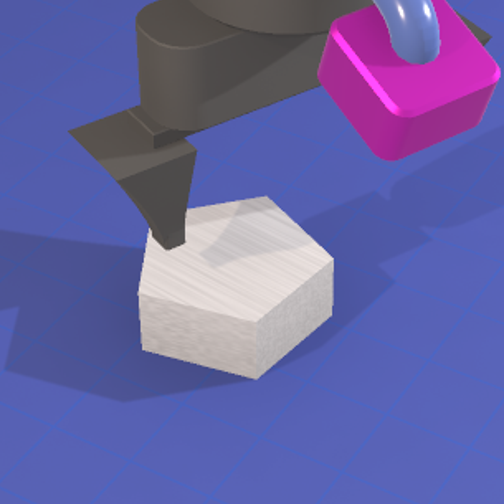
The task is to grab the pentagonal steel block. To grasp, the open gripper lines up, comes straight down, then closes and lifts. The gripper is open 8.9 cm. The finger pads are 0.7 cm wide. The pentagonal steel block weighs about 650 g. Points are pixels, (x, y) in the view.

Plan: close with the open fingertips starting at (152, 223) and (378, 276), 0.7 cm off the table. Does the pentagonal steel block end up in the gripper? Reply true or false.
false
